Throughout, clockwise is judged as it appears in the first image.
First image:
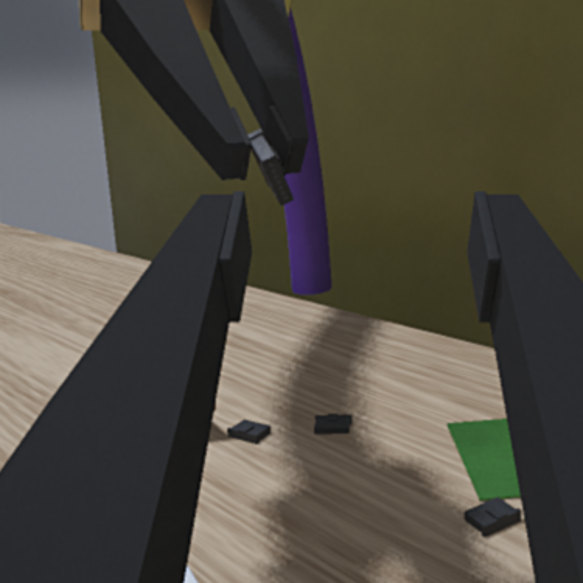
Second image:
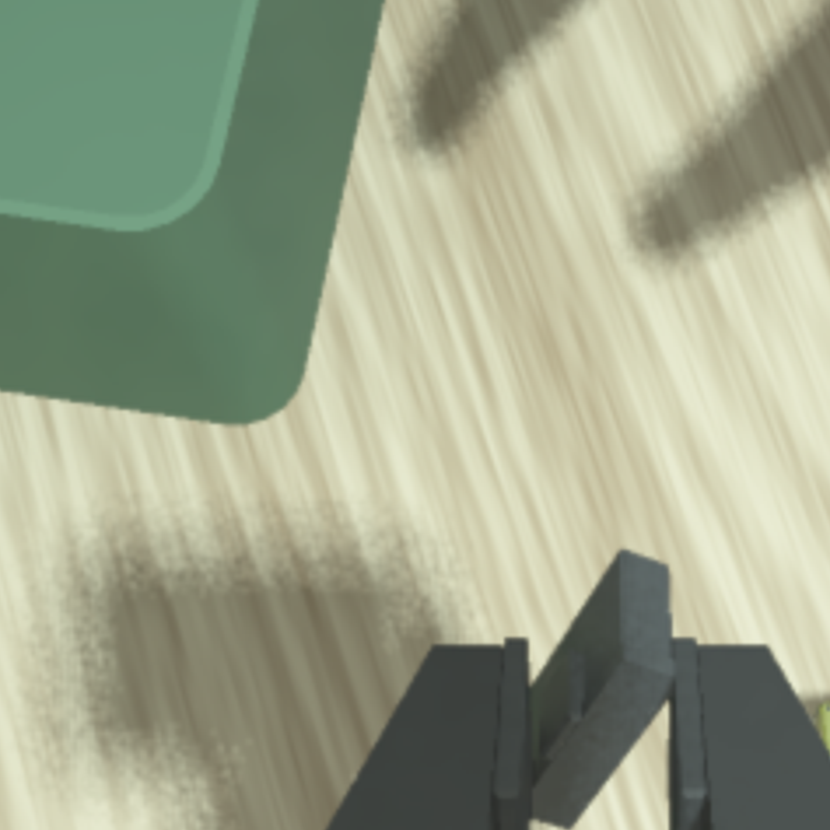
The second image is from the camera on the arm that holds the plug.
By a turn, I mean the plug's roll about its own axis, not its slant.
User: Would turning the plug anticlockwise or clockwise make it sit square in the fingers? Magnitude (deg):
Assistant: 25.7 deg clockwise
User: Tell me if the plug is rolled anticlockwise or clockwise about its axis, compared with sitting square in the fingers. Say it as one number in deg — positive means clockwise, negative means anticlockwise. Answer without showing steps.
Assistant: -25.7
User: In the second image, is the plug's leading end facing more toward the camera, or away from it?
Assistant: away
